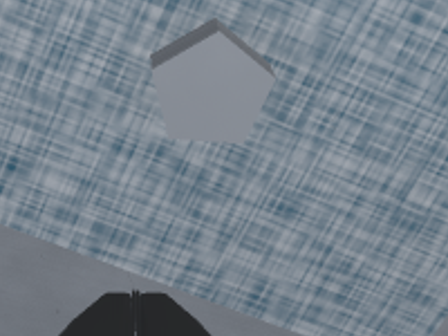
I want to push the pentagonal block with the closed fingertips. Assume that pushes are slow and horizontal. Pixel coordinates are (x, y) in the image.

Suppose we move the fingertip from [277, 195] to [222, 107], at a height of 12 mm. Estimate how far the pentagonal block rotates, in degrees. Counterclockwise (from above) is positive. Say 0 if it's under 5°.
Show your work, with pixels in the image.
In the image, it goes mostly up.
The center of mass is at [209, 85].
The push's line passes through the center of mass.
Pushing up, through the center of mass, slides it with almost no turn.
Answer: 0
